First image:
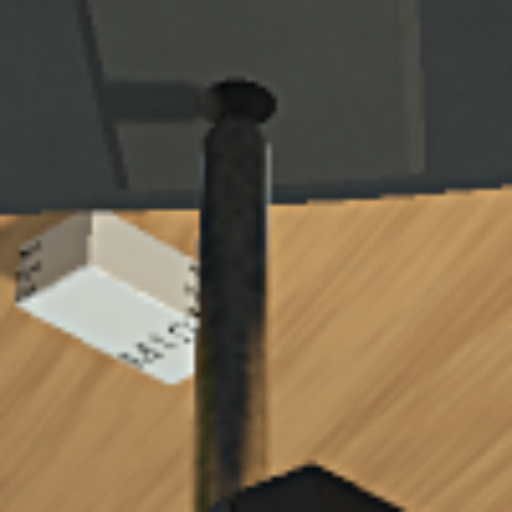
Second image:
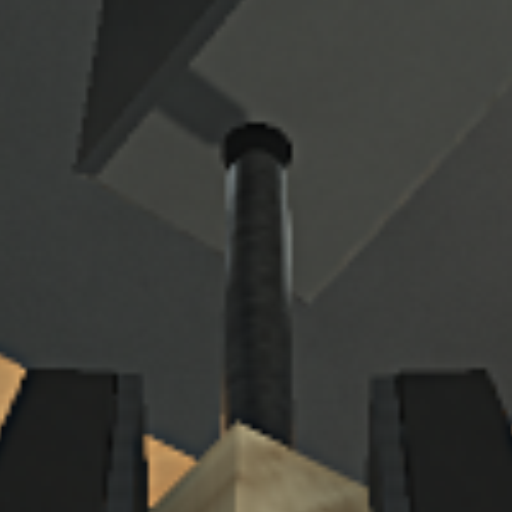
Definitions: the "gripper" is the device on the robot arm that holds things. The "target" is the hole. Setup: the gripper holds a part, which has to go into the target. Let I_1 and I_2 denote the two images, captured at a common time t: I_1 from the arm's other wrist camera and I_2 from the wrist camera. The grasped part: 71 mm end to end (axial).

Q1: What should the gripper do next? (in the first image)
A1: It's lined up and straight, so slide it straight in.
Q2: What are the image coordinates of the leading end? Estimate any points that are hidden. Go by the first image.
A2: [234, 117]
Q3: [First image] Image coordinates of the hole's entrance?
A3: [236, 105]
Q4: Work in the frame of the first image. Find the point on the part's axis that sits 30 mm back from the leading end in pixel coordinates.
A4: [230, 453]
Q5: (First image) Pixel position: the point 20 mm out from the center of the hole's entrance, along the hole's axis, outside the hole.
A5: [234, 316]
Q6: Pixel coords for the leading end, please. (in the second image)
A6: [257, 159]
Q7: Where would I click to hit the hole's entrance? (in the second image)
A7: [256, 152]
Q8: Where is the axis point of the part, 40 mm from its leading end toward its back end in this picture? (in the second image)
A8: [257, 482]
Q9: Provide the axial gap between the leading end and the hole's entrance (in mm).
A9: 1.6 mm
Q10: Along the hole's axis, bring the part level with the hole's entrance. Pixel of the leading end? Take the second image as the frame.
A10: [257, 149]
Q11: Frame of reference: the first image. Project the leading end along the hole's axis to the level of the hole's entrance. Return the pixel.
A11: [234, 102]
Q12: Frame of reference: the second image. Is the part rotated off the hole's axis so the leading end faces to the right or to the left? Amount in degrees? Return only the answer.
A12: 0°
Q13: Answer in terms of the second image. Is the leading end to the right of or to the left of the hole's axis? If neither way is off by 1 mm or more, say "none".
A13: none
